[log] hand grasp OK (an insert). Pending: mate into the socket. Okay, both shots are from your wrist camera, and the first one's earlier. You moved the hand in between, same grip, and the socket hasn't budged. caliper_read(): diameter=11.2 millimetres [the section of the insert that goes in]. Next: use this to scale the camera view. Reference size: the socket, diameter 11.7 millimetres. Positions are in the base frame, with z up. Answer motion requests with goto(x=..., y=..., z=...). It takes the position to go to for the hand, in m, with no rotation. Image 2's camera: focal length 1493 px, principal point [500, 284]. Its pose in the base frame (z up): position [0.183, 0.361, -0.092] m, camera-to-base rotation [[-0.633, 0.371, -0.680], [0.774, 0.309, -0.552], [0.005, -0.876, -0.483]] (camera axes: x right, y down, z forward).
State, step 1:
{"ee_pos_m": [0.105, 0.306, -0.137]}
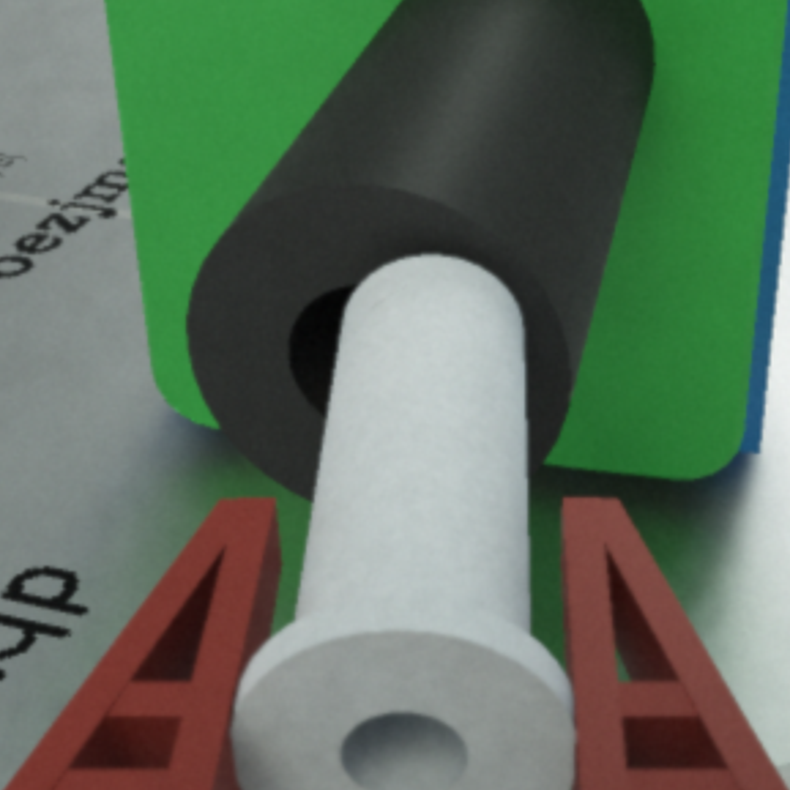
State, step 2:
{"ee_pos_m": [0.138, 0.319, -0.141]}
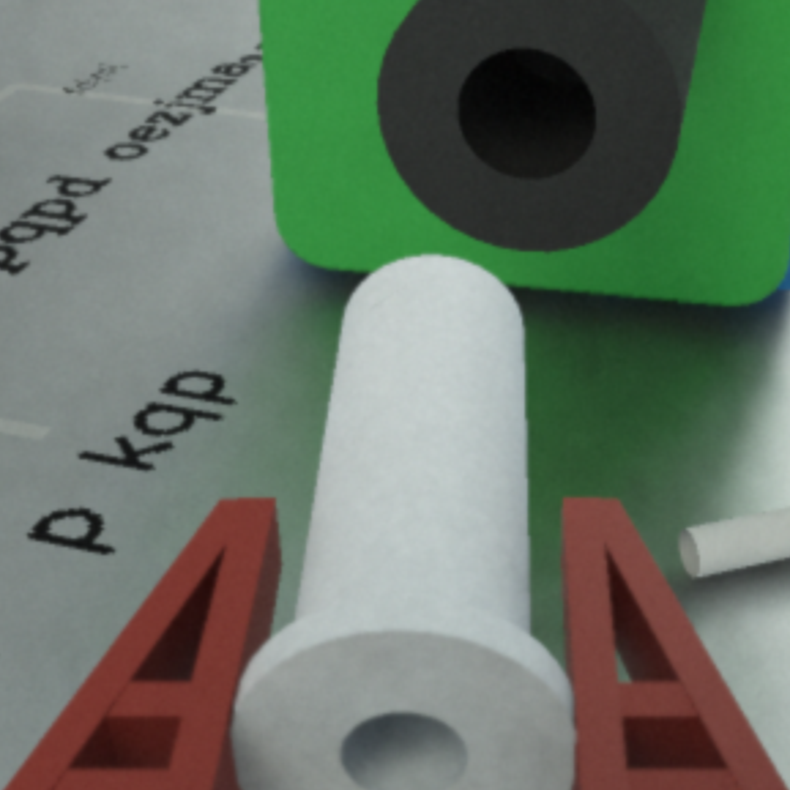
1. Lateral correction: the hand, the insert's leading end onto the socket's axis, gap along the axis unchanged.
goto(x=0.138, y=0.319, z=-0.141)
